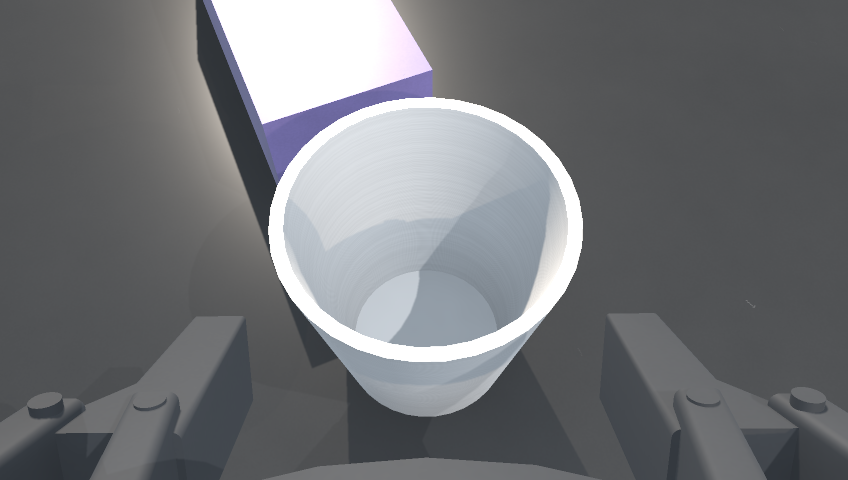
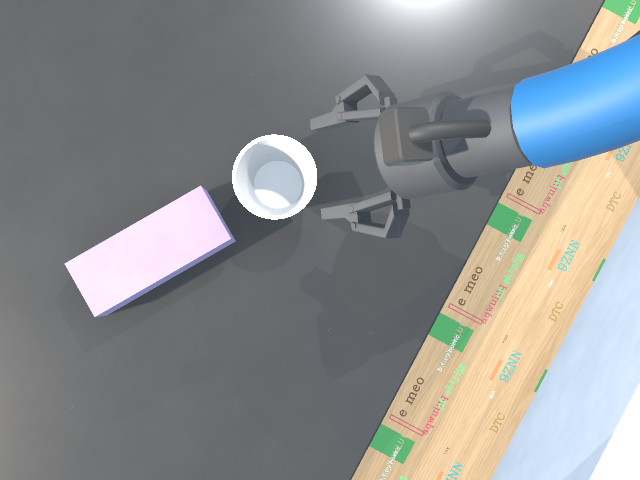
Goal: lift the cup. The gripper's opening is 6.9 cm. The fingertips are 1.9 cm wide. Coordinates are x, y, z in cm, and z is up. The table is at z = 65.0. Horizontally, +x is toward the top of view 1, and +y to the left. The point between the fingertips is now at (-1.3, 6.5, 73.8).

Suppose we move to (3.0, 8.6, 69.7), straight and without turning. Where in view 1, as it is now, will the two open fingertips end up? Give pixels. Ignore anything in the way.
(223, 273) and (474, 271)

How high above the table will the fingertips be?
4.7 cm

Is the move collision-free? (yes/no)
no

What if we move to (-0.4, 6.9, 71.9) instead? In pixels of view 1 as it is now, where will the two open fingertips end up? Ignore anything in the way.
(255, 357) and (562, 355)

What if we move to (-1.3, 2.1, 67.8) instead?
(461, 446) and (720, 444)
